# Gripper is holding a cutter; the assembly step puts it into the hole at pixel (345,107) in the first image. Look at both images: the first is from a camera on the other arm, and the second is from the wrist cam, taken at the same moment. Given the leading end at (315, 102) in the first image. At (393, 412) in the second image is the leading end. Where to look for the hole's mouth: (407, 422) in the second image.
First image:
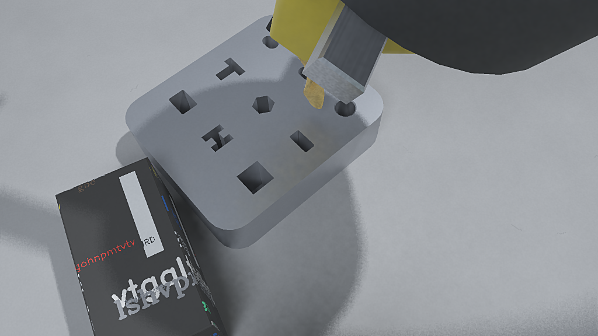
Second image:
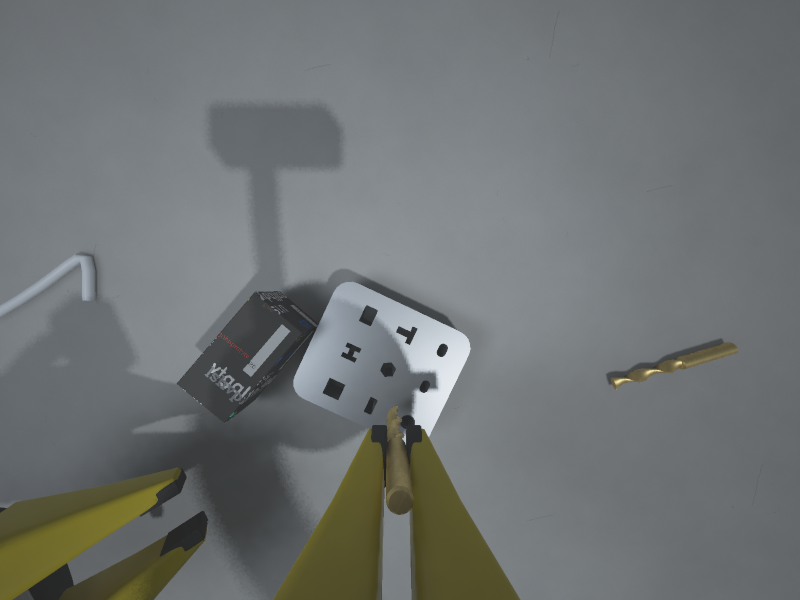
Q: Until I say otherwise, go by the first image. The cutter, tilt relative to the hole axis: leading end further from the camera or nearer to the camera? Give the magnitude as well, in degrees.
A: nearer, 3°
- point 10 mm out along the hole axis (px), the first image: (347, 90)
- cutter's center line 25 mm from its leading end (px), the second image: (395, 431)
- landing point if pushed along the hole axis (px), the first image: (314, 114)
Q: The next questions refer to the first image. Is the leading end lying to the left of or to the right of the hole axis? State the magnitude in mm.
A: left, 10.7 mm
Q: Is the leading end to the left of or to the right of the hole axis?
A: left
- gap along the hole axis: 7.6 mm
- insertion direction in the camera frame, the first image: [0.02, 0.47, 0.88]
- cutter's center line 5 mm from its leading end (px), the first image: (313, 93)
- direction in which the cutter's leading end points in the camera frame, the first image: [0.11, 0.51, 0.85]
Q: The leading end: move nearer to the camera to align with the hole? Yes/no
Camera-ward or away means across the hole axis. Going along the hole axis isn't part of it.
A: no
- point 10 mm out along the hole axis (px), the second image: (408, 431)
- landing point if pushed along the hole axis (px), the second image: (393, 405)
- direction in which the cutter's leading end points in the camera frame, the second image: [-0.03, 0.06, 1.00]
